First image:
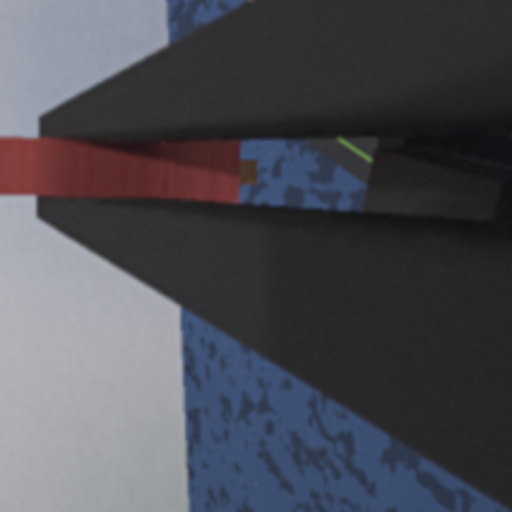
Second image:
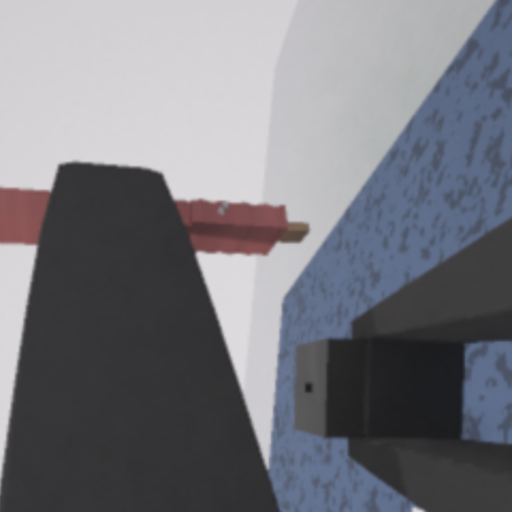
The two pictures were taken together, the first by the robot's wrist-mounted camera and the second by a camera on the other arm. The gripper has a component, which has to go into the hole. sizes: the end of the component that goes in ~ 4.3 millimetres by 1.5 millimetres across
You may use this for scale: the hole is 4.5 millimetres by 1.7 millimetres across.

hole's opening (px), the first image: [417, 231]
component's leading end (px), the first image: [253, 172]
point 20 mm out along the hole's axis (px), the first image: [297, 254]
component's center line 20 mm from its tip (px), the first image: [159, 169]
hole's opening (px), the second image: [309, 387]
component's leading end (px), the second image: [304, 233]
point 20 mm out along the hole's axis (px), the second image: [193, 384]
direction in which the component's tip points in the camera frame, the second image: [0.95, -0.04, 0.31]
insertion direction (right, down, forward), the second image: [0.99, 0.02, 0.16]
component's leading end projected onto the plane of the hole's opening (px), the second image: [314, 234]
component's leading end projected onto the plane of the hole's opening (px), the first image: [262, 170]
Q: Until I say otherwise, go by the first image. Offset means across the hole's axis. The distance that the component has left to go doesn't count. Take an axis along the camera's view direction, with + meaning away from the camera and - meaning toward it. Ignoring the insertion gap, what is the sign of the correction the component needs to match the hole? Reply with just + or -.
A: -
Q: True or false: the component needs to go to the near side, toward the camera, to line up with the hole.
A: True
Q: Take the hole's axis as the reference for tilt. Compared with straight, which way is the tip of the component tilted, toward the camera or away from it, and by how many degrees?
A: Away from the camera, 7°
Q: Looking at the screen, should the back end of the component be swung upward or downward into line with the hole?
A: downward
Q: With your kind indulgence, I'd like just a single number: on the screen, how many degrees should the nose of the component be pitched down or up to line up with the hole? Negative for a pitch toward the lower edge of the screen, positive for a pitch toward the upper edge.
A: +7°
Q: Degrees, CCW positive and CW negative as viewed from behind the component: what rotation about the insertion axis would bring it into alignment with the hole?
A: -15°
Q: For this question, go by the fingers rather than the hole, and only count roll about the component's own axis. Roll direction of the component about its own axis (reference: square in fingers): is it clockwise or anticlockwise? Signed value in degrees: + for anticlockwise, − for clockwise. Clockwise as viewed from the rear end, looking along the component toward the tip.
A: 0
